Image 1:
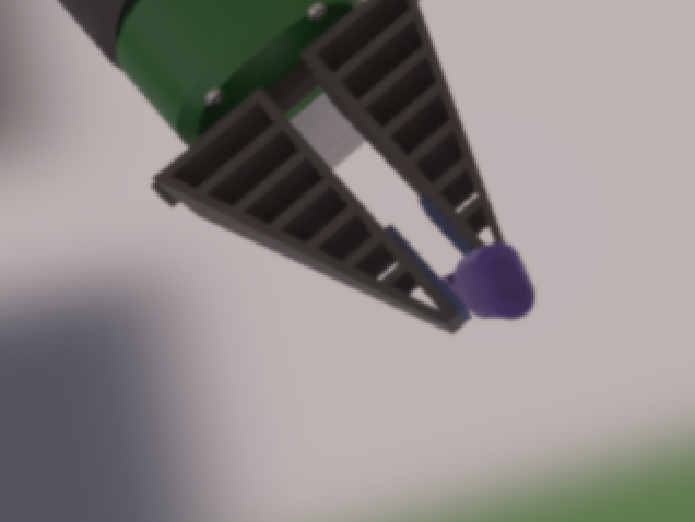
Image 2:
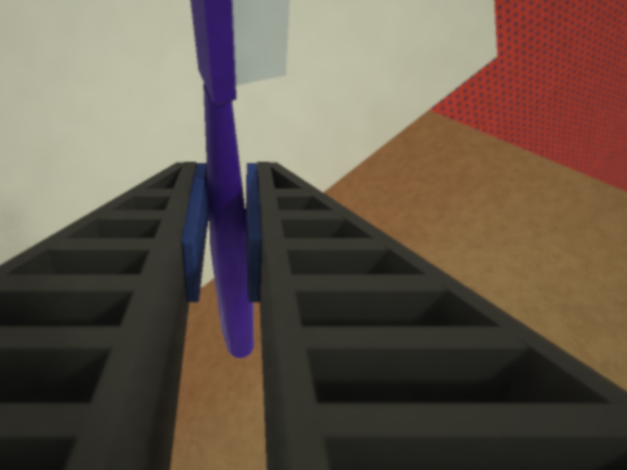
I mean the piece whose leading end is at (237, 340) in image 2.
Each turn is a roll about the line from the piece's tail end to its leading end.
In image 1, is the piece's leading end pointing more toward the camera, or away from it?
toward
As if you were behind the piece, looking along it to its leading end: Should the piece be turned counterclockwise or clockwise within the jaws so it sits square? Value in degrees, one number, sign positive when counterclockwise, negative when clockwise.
-17.2
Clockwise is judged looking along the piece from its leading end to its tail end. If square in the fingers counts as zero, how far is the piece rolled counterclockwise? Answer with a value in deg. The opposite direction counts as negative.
-17.2
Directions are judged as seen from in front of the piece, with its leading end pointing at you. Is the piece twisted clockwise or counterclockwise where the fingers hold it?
clockwise
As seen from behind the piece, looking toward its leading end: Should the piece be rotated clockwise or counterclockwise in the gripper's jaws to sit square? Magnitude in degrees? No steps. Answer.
clockwise, 17.2°
